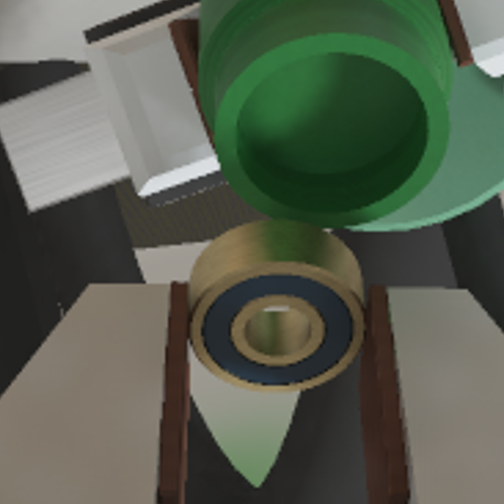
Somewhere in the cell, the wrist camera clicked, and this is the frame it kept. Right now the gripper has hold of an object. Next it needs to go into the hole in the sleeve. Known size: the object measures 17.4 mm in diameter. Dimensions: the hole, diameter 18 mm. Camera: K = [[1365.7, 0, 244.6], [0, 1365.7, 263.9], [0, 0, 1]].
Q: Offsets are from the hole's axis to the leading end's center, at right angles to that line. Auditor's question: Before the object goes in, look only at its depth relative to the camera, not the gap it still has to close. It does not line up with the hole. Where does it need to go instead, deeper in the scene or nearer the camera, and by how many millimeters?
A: Nearer the camera, 17 mm
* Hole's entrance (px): (331, 136)
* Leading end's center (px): (275, 287)
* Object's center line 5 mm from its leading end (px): (277, 321)
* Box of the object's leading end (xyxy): [189, 219, 361, 349]
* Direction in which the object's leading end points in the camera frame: [-0.02, -0.64, 0.76]
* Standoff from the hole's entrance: 1 mm
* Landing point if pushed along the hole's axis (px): (275, 282)
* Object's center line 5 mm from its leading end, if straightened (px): (277, 320)
